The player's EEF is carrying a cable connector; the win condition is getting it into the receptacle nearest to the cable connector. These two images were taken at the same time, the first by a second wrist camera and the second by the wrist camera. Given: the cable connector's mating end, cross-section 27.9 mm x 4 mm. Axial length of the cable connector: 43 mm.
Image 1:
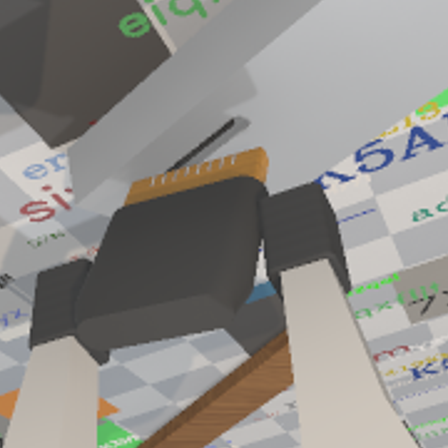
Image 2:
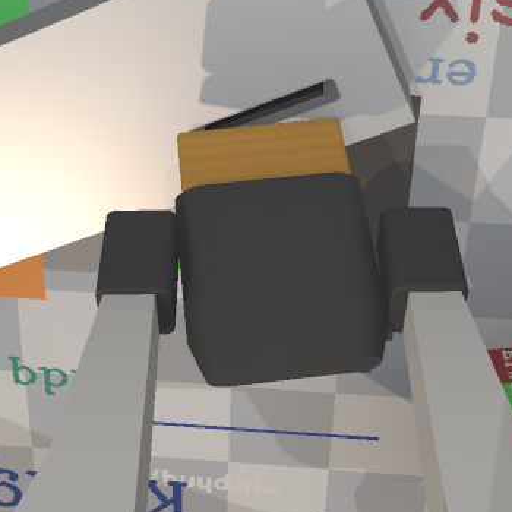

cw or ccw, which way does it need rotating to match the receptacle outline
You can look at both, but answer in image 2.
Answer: ccw
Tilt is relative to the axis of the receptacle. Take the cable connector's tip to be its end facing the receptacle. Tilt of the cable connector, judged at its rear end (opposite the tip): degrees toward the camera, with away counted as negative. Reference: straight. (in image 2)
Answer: -28°
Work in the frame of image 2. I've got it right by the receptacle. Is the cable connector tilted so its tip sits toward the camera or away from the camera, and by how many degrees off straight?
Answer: Tip toward the camera, 28°
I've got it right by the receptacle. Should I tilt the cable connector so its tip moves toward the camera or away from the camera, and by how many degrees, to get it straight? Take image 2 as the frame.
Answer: Tip away from the camera, 28°
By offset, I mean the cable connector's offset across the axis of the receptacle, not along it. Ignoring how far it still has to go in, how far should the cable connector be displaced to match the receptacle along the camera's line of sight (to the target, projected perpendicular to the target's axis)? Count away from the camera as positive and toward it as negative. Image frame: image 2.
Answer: -1 mm
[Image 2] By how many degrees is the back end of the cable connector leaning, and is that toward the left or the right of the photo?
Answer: 13°, toward the right.
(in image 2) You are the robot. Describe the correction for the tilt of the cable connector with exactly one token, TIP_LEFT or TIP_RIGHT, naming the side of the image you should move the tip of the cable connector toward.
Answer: TIP_RIGHT
